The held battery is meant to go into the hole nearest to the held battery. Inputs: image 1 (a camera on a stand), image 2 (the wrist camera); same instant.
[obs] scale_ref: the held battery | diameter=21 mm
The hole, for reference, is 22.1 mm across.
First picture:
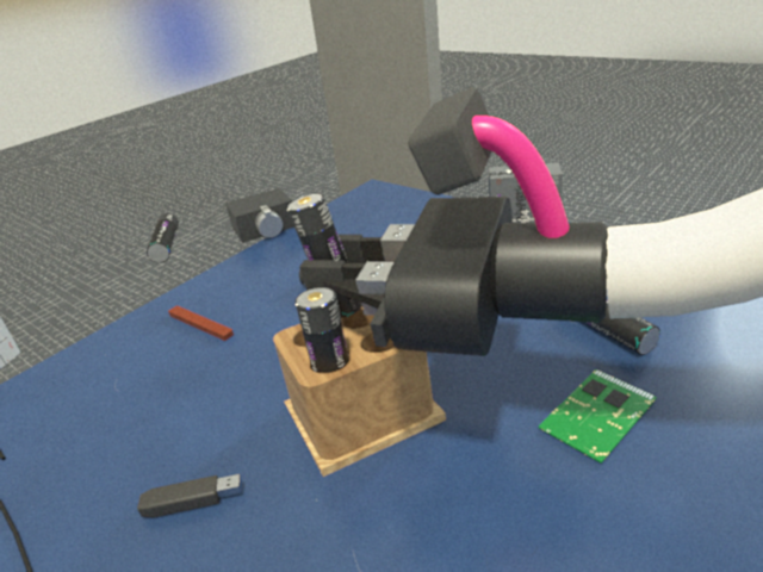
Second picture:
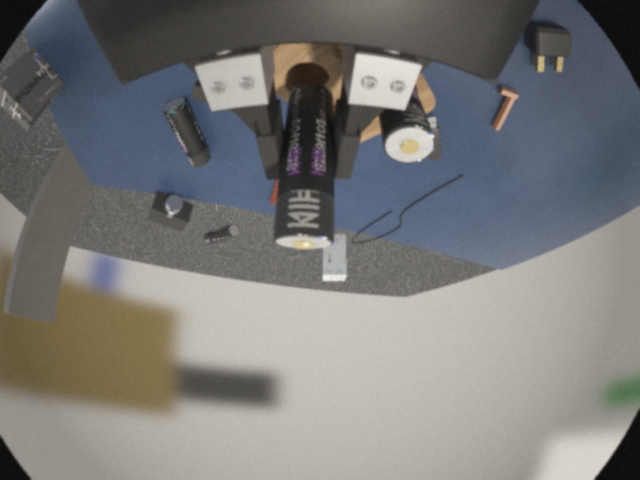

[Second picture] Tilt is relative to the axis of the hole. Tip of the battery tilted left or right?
Left
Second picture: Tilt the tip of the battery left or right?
Right
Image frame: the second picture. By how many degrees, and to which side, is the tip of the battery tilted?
4° to the left
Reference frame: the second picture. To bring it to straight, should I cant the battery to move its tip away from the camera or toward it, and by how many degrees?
Tip away from the camera, 7°
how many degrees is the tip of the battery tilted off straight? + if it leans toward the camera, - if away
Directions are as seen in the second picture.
+7°
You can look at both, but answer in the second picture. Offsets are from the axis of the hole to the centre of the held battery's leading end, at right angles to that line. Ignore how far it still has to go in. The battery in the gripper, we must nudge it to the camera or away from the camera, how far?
To the camera, 4.9 mm.
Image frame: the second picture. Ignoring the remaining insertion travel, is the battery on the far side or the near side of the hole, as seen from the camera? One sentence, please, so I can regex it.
It is on the far side.
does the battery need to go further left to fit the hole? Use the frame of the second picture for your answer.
yes
